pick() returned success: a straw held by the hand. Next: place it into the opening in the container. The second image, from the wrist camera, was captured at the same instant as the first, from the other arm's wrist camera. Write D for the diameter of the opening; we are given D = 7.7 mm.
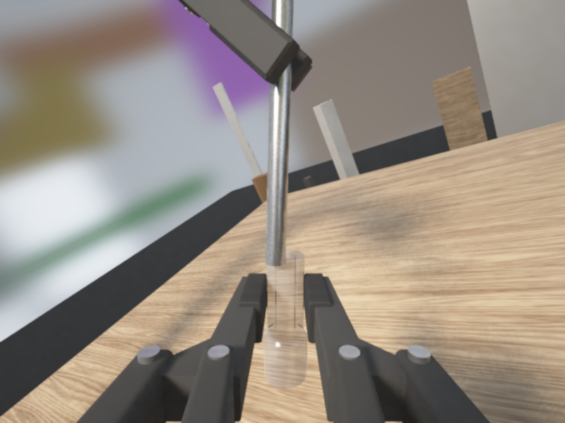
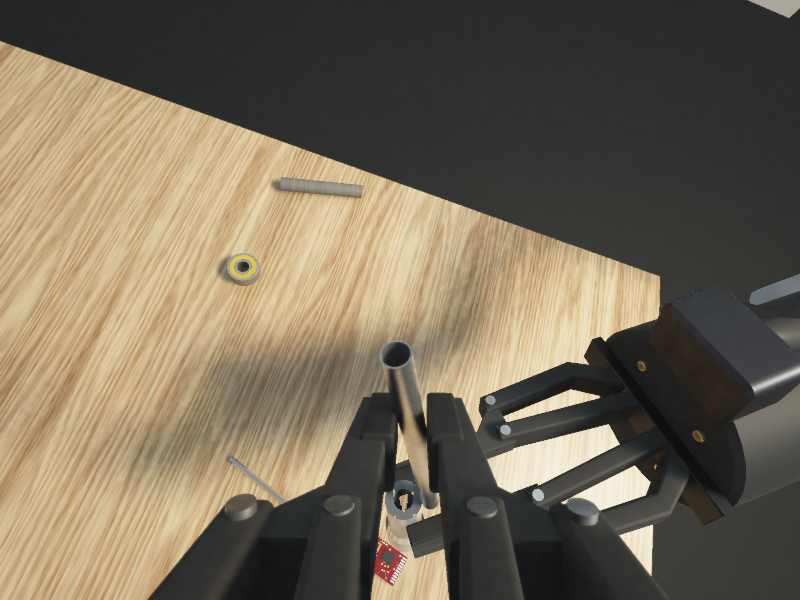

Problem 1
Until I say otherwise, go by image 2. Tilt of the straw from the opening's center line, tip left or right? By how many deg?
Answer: Right, 5.7°
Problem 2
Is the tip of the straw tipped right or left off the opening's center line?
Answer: Right
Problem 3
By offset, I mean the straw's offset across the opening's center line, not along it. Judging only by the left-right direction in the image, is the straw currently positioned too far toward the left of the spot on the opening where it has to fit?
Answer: No
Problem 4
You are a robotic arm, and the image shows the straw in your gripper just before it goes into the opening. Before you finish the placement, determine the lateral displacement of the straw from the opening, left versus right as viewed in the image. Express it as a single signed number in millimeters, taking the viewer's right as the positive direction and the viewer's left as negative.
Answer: +10.3 mm
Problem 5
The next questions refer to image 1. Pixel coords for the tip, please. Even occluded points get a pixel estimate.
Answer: (275, 263)
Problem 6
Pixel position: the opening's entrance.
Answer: (285, 255)
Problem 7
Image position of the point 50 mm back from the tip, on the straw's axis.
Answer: (279, 116)
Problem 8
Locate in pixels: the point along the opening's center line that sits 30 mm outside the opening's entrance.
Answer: (285, 176)
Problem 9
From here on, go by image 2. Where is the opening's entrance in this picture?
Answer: (403, 499)
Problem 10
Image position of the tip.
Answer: (430, 499)
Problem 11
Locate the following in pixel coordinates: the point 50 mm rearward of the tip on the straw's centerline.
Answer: (418, 449)
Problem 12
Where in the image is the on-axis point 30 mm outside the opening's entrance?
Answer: (401, 472)
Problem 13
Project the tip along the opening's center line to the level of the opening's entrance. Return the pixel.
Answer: (430, 500)
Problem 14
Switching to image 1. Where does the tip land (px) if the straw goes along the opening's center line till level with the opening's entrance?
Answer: (275, 264)
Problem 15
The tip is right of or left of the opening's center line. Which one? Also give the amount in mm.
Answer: Left, 3.7 mm
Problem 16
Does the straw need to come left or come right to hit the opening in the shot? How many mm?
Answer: Right, 3.7 mm
